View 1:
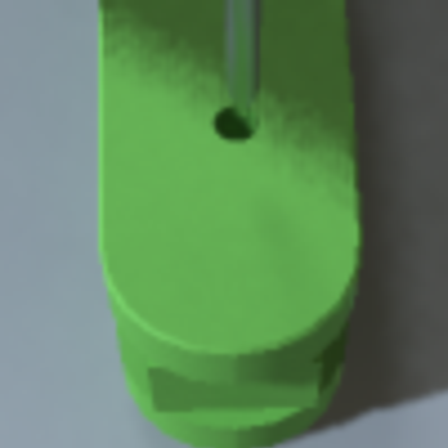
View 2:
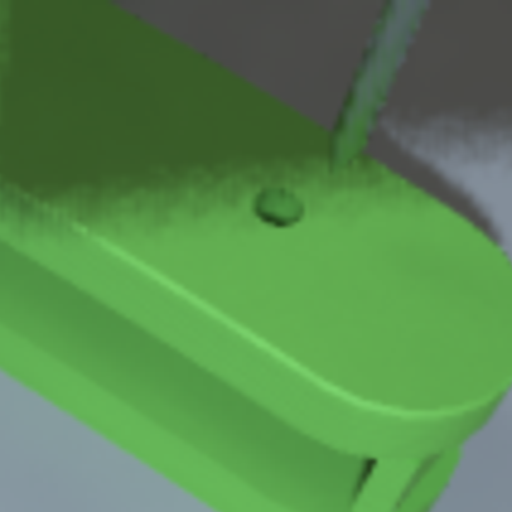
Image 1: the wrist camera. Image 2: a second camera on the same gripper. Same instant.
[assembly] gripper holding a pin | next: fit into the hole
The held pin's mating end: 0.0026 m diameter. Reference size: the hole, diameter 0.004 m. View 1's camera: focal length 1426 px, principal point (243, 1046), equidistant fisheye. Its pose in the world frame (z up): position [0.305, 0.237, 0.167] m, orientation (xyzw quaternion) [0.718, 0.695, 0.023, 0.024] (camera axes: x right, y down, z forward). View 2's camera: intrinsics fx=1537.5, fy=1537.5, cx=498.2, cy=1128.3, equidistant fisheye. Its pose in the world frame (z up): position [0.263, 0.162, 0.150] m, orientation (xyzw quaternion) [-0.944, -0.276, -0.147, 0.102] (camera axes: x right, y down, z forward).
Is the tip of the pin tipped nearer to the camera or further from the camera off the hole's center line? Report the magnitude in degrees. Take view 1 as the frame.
0°
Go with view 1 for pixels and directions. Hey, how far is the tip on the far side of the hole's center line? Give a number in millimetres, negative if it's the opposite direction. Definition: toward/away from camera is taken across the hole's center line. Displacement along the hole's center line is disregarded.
-3.0
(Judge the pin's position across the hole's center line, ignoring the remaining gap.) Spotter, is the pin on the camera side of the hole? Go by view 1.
Yes
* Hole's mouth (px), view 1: (236, 123)
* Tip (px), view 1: (243, 113)
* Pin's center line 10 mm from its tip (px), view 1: (243, 45)
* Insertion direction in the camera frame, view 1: [0.00, -0.07, 1.00]
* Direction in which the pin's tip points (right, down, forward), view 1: [0.00, -0.07, 1.00]
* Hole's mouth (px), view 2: (278, 207)
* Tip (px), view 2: (334, 174)
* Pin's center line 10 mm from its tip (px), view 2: (371, 84)
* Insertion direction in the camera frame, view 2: [-0.33, 0.11, 0.94]
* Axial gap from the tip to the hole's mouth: 6.2 mm
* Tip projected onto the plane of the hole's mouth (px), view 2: (313, 224)
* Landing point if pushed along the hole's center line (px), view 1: (243, 151)
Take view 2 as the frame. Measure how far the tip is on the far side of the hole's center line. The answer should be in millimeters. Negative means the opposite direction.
-0.6
